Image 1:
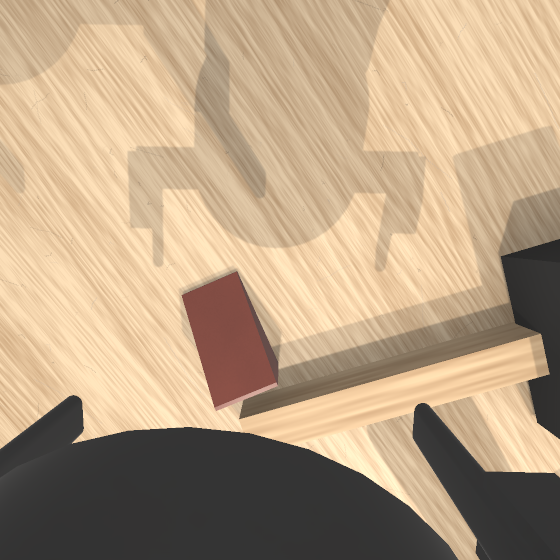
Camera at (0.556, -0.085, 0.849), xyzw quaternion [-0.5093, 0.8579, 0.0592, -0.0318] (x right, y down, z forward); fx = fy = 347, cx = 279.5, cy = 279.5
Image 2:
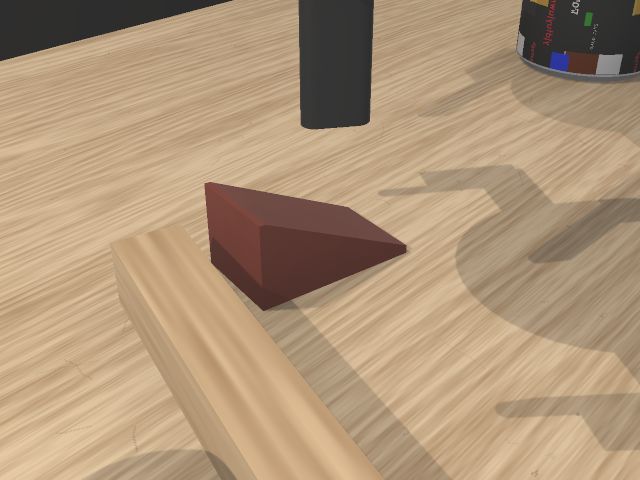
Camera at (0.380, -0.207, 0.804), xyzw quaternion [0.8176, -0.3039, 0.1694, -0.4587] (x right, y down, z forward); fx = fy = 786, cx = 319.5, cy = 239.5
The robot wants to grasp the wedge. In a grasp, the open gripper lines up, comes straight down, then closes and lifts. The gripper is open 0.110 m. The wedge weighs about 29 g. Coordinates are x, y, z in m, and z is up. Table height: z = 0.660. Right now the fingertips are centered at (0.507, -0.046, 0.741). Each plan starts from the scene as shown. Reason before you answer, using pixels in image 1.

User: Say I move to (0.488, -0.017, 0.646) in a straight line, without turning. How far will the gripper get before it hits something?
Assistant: Path of the gripper's tip: (248, 418) to (237, 383)
Height above the table: 0.081 m to -0.014 m
After 0.064 m, a finger hits the mallet at (350, 407).
Answer: About 0.064 m

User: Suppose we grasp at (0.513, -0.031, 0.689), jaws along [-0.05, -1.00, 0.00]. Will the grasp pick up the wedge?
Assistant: Open fingertips: (126, 411) and (329, 316)
Their height above the table: 0.029 m
Way in: clear.
Between the pads: nothing. They close 0.004 m short of it.
Answer: No.

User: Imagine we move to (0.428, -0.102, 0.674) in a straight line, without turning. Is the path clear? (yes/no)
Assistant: Path of the gripper's tip: (248, 418) to (422, 428)
Height above the table: 0.081 m to 0.014 m
After 0.106 m, a finger hits the mallet at (301, 413).
Answer: no
